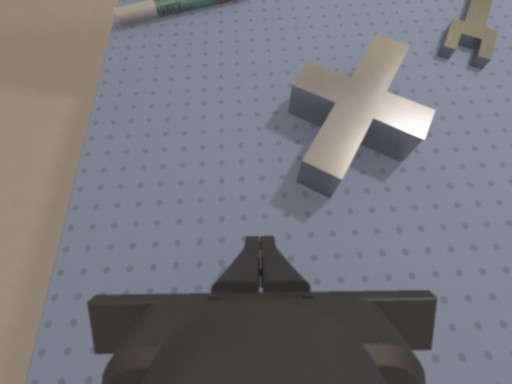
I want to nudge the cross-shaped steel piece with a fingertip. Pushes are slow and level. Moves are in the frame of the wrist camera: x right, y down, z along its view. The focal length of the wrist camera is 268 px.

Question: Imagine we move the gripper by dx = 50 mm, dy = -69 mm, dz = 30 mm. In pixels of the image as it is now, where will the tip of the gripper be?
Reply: (327, 146)

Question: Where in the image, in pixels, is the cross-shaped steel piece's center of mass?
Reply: (354, 111)

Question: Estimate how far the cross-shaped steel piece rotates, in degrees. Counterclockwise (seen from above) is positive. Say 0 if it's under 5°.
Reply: 0
